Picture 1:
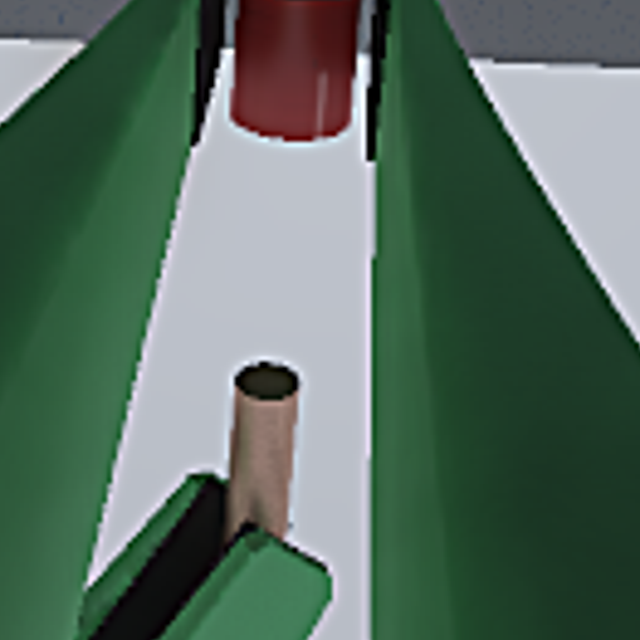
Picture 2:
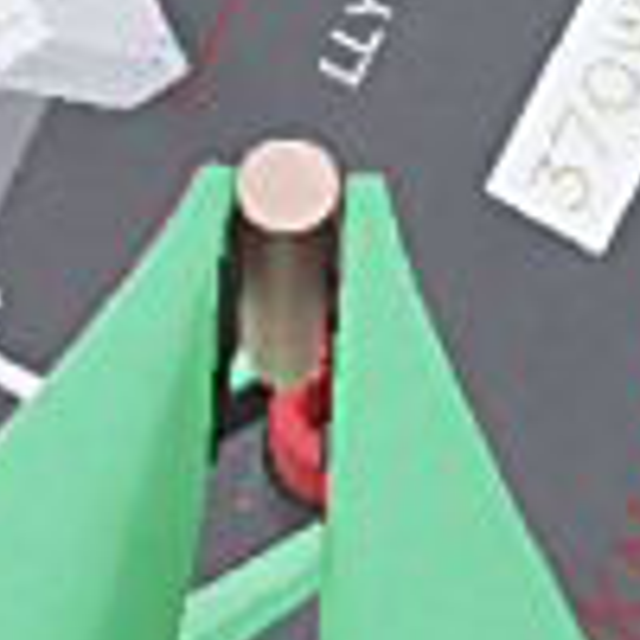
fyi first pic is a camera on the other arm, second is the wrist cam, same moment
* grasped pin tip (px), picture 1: [267, 381]
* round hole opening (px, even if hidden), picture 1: [290, 115]
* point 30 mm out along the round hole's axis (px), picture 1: [272, 331]
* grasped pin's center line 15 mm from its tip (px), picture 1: [258, 486]
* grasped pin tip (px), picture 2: [284, 349]
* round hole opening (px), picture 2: [336, 404]
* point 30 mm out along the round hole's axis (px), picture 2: [346, 321]
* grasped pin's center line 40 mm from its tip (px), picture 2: [287, 196]
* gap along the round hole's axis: 32.2 mm
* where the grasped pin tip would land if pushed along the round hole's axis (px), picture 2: [282, 436]
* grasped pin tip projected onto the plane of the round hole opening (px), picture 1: [287, 140]
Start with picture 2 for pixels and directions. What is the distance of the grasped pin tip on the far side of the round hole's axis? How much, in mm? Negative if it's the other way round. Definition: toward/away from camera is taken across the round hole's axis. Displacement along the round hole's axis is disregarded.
-4.4
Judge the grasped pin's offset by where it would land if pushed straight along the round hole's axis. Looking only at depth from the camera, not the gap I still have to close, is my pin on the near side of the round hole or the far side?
It's on the near side.
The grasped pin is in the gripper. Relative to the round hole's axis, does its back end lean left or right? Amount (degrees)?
0 degrees
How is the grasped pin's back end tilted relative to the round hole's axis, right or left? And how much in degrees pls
0 degrees
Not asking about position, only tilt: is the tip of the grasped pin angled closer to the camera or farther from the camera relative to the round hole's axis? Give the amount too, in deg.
0 degrees
